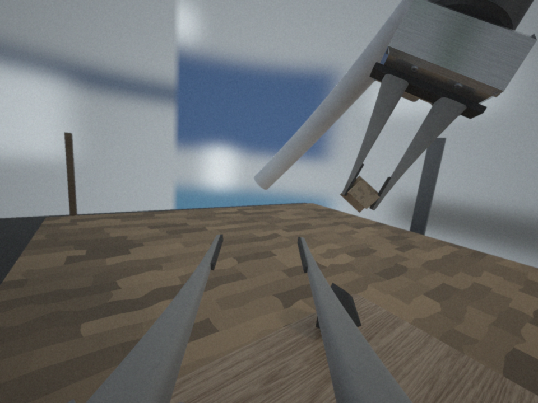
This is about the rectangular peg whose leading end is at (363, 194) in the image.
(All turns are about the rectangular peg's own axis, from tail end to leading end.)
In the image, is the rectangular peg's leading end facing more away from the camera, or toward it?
Toward
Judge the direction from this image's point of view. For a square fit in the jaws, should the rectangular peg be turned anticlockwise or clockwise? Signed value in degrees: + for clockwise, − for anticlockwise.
-16
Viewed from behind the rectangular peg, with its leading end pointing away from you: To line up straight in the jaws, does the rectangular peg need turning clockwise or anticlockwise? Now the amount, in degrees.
Clockwise, 16°
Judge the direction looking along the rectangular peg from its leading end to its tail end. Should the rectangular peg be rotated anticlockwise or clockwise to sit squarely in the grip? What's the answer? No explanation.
Anticlockwise
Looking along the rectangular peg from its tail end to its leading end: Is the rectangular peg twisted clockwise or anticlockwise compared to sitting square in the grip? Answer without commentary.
Anticlockwise
